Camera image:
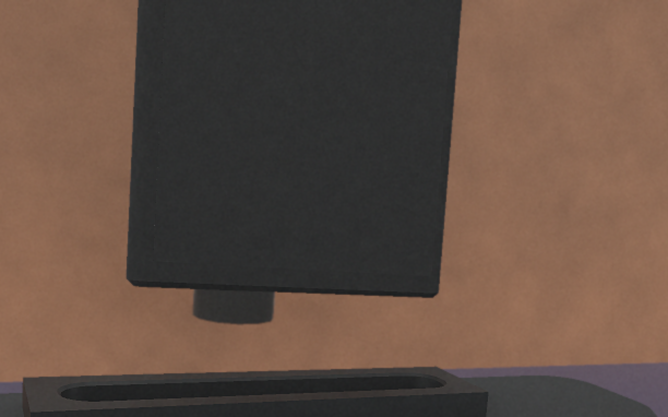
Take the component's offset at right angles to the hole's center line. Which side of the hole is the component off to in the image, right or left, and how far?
Right, 4 mm
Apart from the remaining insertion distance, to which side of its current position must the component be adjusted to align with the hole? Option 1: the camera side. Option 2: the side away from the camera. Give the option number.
1
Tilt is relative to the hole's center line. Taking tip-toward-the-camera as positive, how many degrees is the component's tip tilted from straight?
4 degrees
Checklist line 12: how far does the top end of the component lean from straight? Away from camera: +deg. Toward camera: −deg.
4°
